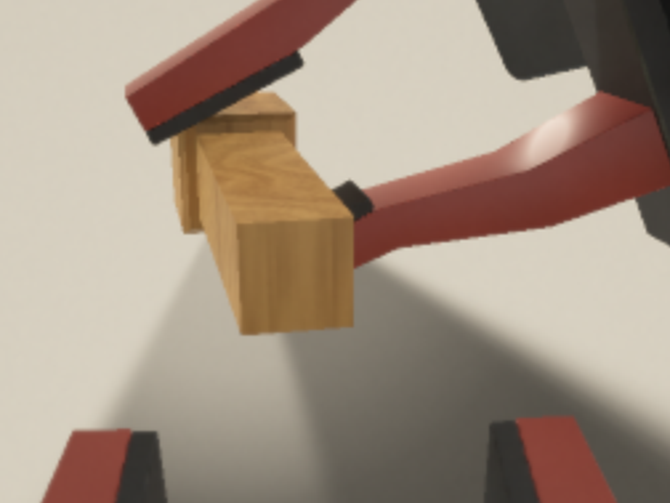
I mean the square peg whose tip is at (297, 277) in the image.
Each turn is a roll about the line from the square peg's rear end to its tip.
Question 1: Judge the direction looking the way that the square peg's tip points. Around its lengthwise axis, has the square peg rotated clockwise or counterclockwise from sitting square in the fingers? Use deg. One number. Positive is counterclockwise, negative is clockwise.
26

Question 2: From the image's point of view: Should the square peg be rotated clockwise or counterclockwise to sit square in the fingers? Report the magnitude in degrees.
counterclockwise, 26°

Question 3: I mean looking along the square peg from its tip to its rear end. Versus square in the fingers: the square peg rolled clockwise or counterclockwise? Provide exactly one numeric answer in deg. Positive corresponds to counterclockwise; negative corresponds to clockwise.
-26
